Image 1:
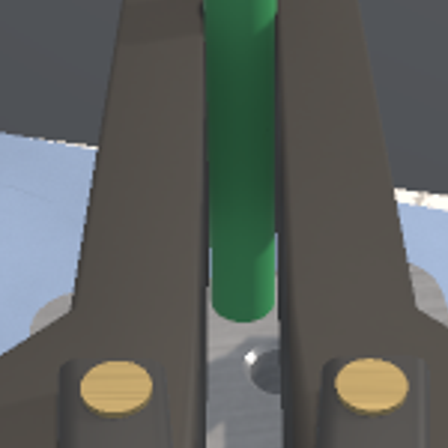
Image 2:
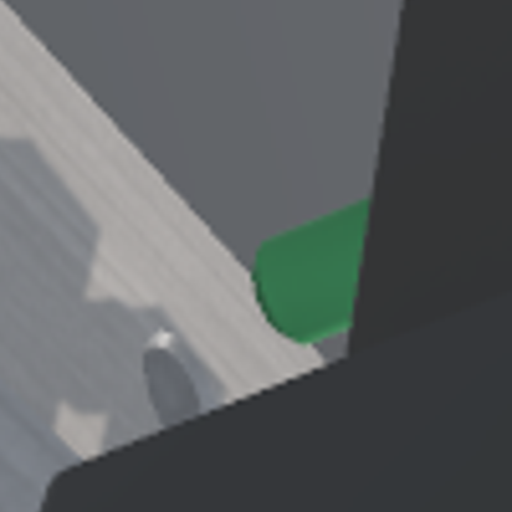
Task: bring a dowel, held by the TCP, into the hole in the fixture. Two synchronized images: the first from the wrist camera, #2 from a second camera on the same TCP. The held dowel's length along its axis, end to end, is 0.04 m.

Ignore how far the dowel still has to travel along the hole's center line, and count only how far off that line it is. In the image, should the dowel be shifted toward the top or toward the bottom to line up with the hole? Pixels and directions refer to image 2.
Toward the bottom
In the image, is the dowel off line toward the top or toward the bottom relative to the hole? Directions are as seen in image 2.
Toward the top
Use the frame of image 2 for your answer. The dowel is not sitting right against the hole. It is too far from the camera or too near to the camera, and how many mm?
Too near to the camera, by 2.2 mm.
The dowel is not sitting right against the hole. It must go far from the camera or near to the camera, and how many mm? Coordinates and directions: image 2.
Far from the camera, by 2.2 mm.
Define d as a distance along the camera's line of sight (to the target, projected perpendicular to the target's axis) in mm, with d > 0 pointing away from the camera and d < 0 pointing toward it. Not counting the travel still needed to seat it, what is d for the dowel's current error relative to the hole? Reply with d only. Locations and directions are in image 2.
-2.2
